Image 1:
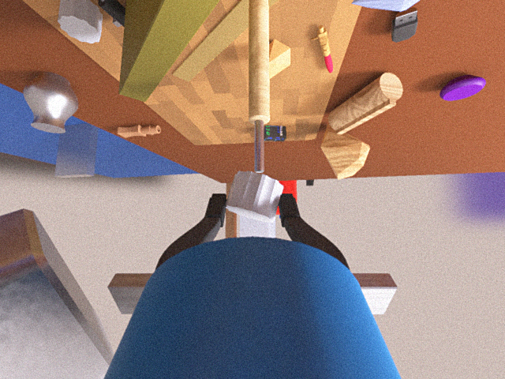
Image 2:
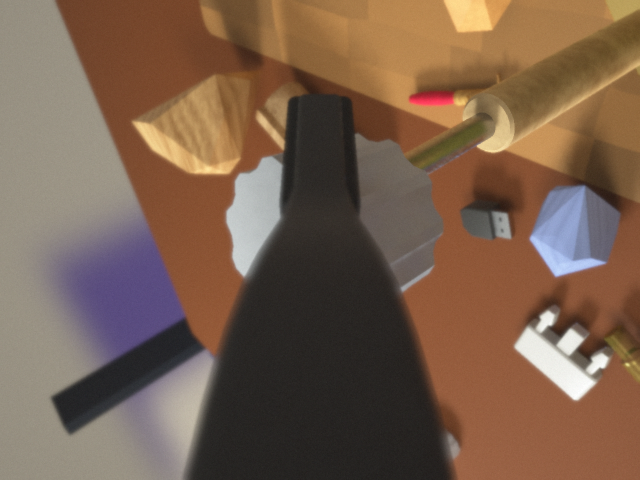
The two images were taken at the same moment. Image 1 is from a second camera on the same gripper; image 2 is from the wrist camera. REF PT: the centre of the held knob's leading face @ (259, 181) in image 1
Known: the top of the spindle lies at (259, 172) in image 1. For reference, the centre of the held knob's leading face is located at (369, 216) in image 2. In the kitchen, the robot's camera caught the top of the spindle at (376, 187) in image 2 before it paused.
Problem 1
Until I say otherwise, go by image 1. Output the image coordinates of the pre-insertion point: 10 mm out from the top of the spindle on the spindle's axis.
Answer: (259, 189)
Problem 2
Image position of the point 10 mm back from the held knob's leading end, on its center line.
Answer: (253, 198)
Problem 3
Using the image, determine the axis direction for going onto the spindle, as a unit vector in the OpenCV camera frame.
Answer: [0.00, -0.99, 0.14]
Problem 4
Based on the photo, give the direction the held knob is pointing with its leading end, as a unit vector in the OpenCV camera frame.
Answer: [0.29, -0.93, 0.25]
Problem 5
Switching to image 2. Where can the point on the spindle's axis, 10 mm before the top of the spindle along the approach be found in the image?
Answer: (332, 212)
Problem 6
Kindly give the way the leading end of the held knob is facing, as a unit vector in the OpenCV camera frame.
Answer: [0.66, -0.30, 0.69]
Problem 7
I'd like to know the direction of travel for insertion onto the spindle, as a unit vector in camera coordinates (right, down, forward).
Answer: [0.77, -0.46, 0.44]
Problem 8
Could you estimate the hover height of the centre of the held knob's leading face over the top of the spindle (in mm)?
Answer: 6.2
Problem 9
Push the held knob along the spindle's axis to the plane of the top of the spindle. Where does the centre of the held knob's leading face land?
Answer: (396, 199)
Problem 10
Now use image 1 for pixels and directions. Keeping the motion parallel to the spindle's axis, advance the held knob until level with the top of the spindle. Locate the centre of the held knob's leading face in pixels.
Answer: (259, 170)
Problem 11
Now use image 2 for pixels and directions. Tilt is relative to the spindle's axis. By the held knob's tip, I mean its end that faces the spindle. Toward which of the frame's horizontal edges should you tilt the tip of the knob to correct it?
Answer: Toward the top edge
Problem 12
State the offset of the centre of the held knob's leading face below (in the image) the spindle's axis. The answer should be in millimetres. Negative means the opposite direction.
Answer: 3.6
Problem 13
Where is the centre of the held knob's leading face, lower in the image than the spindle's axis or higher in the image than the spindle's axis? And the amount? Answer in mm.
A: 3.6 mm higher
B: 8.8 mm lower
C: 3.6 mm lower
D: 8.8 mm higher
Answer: C
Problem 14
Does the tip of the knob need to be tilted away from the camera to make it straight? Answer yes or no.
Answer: no
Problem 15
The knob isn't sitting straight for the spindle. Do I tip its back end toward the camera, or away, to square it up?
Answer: Away
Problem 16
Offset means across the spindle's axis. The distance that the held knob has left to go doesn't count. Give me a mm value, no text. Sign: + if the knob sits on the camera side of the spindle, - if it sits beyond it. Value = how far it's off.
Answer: 3.1
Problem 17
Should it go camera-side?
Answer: No.
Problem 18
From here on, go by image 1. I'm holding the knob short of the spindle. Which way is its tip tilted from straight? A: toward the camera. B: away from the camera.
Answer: B
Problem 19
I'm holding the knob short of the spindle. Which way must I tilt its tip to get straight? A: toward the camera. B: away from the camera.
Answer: A
